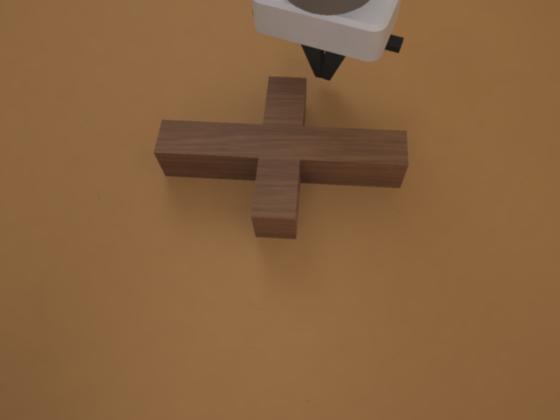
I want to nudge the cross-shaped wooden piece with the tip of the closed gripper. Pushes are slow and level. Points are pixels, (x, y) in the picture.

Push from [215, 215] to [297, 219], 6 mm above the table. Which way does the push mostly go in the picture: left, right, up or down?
right

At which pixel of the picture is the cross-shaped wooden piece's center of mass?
[281, 154]

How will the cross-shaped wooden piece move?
It slides, and turns counterclockwise by about 30° (seen from above).
